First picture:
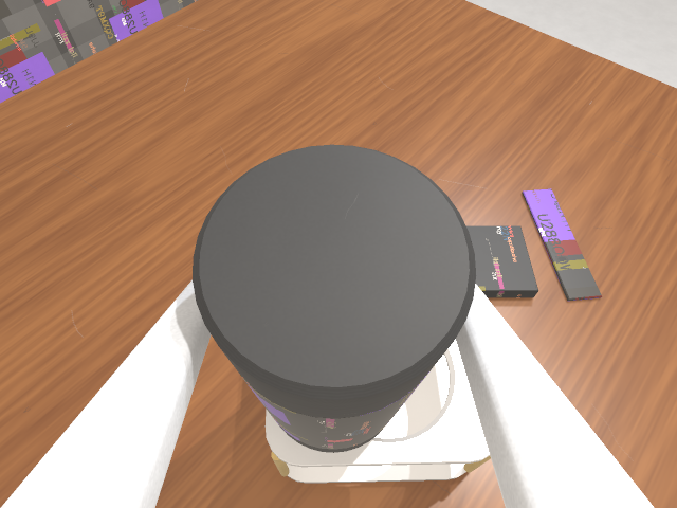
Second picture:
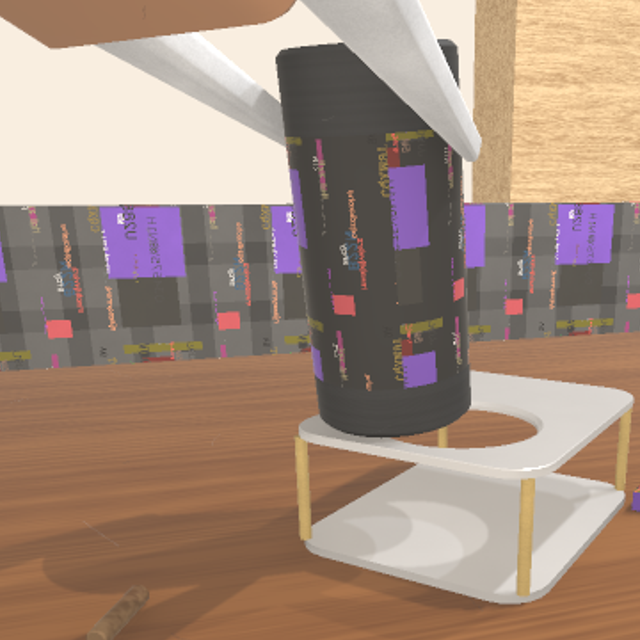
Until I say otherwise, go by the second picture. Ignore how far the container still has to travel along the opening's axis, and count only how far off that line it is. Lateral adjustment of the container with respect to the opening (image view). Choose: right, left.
Right

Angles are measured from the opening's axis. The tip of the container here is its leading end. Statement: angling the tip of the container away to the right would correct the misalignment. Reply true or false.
false

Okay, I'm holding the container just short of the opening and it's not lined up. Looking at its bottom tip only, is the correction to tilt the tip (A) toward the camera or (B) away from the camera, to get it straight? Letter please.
A

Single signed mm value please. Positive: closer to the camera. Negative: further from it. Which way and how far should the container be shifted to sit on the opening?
6.1

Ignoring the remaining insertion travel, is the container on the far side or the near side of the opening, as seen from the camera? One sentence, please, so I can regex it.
It is on the far side.

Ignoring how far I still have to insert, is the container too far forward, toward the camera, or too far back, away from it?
It's too far back.
